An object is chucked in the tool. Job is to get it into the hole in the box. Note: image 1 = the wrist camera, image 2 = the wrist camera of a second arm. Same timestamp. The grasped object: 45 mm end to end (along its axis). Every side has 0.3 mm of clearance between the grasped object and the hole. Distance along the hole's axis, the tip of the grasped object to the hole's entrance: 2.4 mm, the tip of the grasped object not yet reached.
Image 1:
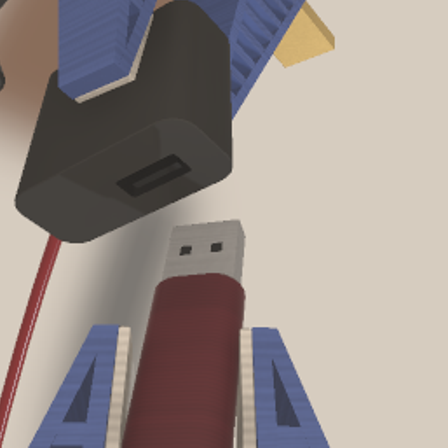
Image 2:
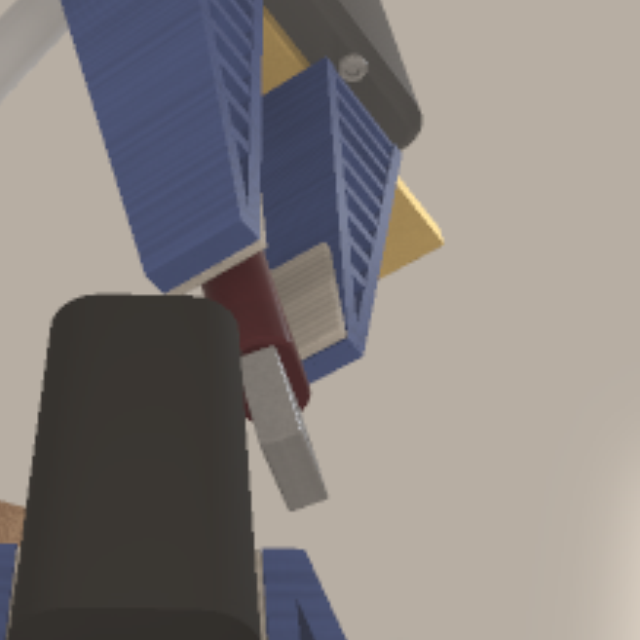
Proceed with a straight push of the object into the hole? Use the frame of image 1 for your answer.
No. Tilt the object's tail end 7° right and 6° away from the camera, pivoting on its leading end. Roll it 20° counterclockwise, as seen from its tail end. Shift the object 10 mm left and 11 mm toward the camera. Then push it straight in.
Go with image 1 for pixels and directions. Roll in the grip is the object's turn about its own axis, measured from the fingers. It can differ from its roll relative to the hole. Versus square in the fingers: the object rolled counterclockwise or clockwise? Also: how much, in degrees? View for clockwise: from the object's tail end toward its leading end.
18° counterclockwise
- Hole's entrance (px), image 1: [153, 176]
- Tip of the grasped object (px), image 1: [209, 230]
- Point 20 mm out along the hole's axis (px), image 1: [142, 290]
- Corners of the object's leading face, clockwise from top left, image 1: [172, 225], [239, 218], [246, 236], [180, 243]
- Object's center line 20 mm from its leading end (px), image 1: [192, 338]
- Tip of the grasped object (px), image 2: [295, 473]
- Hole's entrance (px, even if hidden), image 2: [152, 486]
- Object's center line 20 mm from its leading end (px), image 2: [253, 333]
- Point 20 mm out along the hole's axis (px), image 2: [155, 344]
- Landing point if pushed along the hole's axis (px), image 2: [297, 493]
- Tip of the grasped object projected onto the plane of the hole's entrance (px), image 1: [209, 218]
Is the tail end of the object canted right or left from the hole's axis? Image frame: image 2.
Left
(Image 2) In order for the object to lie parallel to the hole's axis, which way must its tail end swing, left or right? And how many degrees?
9° right
